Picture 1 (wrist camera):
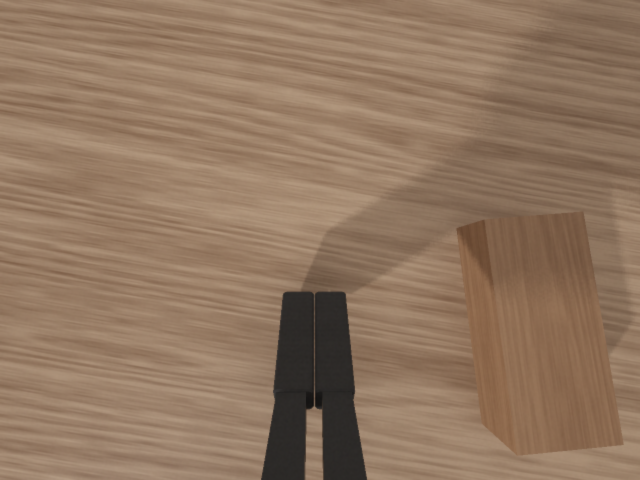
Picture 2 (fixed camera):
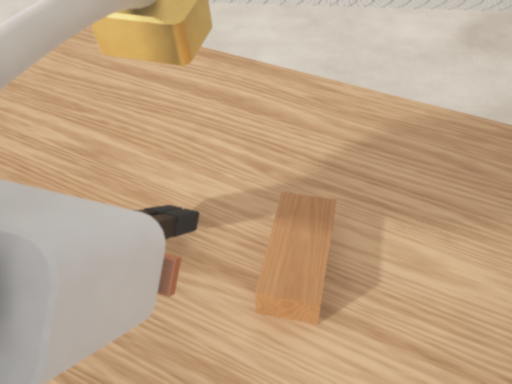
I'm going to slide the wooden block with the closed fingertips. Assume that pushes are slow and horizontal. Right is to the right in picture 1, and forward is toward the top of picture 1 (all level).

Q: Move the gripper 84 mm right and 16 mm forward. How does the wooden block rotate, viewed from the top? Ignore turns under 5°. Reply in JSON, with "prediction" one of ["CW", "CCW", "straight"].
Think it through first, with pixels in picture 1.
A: The push goes from (314, 302) to (540, 257).
In picture 1, it goes mostly right.
The center of mass is at (529, 323).
The push's line passes above the center of mass.
Pushing right, above the center of mass, turns it clockwise.
Answer: {"prediction": "CW"}
